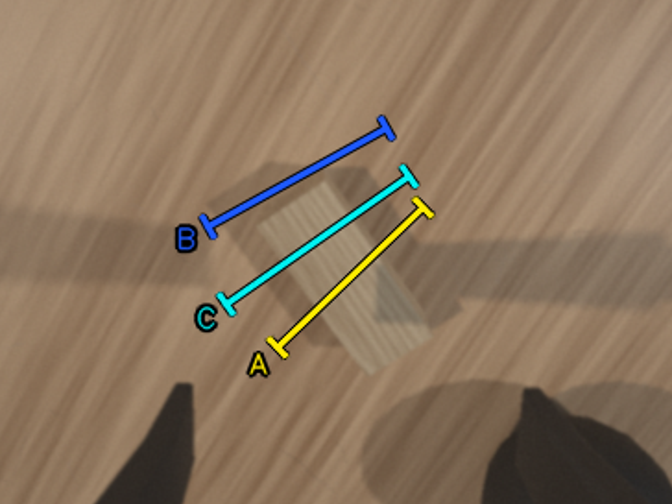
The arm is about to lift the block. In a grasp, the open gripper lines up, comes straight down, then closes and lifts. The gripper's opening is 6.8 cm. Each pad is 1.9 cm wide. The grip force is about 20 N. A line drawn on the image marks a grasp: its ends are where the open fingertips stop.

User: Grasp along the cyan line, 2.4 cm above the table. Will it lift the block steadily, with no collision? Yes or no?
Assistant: No
